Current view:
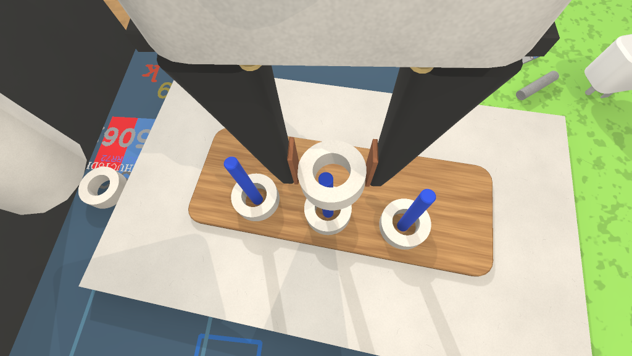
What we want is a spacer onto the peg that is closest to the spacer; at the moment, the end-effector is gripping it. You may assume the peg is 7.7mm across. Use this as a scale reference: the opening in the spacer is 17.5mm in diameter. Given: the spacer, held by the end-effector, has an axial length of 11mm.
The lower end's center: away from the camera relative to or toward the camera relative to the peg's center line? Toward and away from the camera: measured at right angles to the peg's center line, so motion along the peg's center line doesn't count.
toward
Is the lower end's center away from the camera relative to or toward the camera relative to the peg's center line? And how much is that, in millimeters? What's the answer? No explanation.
3.1 mm toward
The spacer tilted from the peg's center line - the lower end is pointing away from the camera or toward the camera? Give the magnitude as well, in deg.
2.1° toward
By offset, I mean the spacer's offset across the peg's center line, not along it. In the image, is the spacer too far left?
No
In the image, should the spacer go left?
Yes
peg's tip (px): (325, 178)
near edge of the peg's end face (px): (326, 184)
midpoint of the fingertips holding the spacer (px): (332, 175)
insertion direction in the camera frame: [0.05, 0.38, 0.92]
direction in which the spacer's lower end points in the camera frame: [0.09, 0.41, 0.91]
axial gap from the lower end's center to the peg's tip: 5.5 mm
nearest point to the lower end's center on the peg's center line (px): (325, 174)
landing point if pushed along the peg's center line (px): (332, 183)
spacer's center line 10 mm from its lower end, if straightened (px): (332, 171)
